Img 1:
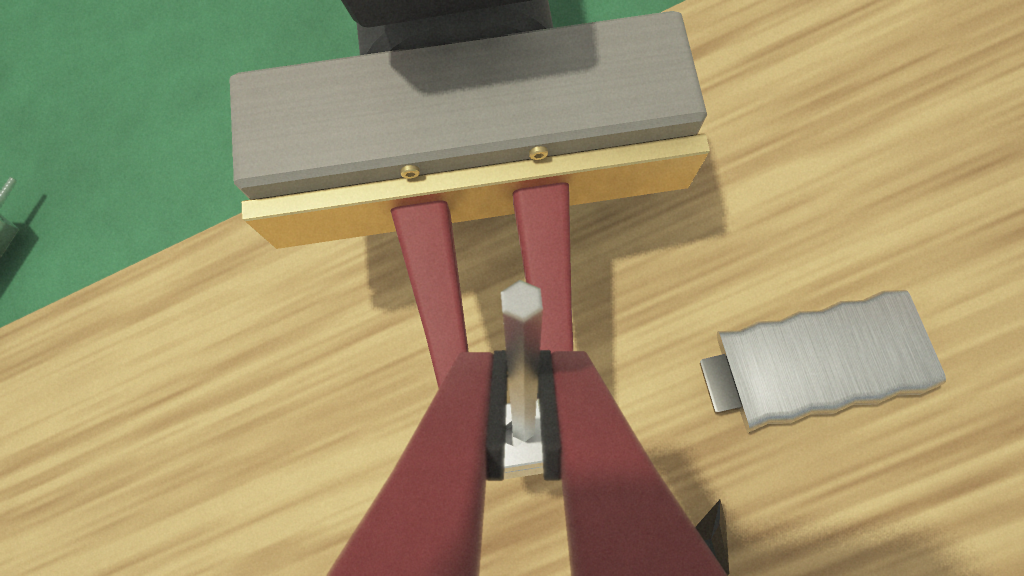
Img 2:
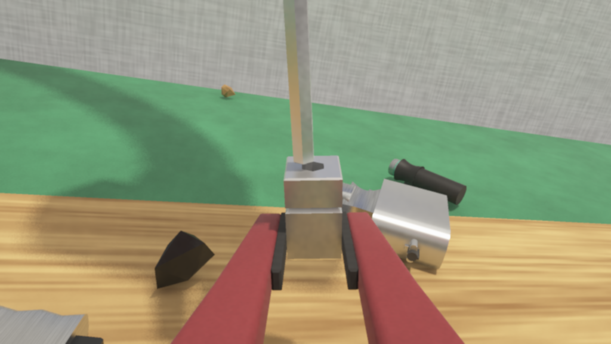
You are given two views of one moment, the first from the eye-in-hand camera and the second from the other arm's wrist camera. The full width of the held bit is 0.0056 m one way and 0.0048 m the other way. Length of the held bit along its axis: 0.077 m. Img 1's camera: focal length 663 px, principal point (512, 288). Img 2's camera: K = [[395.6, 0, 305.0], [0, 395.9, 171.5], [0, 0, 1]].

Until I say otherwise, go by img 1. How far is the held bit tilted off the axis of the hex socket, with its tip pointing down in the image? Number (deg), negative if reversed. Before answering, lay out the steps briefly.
Tip at (523, 429)
50 mm back along its center line: (522, 364)
If it were straight, that would be at (516, 374)
The difference has a component of 9.8 px up in the image
At about 6.15 px/mm, that's 9.8 / 6.15 = 1.6 mm
Its tail end leans asin(1.6 / 50) = 2° that way, so its tip points down in the image
Answer: 2
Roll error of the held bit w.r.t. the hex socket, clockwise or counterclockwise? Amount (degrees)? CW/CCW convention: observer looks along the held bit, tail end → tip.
Clockwise, 3 deg
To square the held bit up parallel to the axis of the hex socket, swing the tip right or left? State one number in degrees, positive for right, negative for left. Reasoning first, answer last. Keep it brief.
Tip at (523, 429)
50 mm back along its center line: (522, 364)
If it were straight, that would be at (516, 374)
The difference has a component of 6.2 px right
At about 6.31 px/mm, that's 6.2 / 6.31 = 1.0 mm
Its tail end leans asin(1.0 / 50) = 1° that way, so its tip points left
Answer: 1
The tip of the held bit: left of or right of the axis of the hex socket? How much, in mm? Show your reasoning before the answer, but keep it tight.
Tip at (523, 429), hex socket at (514, 433)
Gap along the axis ≈ 1.7 mm
Pushed straight in, it lands at (523, 431)
Its miss has a component of 9.2 px right
Scale that way ≈ 4.34 px/mm
Offset = 9.2 / 4.34 = 2.1 mm
Answer: Right, 2.1 mm
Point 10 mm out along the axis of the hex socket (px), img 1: (512, 425)
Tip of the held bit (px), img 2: (303, 160)
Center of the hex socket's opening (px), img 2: (312, 166)
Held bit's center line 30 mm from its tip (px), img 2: (297, 32)
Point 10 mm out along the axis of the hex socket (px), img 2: (312, 127)
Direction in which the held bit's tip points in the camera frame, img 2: [0.05, 0.90, 0.43]
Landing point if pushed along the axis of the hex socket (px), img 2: (304, 166)
